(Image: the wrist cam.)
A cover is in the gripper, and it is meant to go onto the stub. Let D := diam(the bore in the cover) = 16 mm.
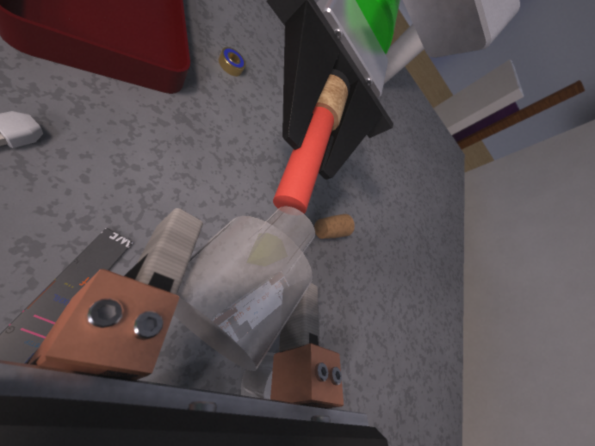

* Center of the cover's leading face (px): [295, 225]
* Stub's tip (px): [289, 205]
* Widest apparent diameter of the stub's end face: 35 px
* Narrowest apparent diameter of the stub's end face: 17 px
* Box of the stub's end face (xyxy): [272, 195, 306, 215]
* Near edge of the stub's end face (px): [292, 197]
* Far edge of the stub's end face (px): [287, 213]
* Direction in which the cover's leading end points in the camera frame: [0.49, -0.61, 0.63]
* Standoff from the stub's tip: 6 mm
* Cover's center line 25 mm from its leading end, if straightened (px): [277, 277]
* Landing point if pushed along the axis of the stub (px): [298, 213]
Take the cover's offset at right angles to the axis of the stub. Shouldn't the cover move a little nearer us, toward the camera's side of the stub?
Yes
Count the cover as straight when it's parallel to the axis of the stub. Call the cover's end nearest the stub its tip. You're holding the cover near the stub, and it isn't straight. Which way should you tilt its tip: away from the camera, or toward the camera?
toward
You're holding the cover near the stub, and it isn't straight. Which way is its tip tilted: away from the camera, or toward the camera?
away
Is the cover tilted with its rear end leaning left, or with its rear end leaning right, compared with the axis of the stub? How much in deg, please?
18° left
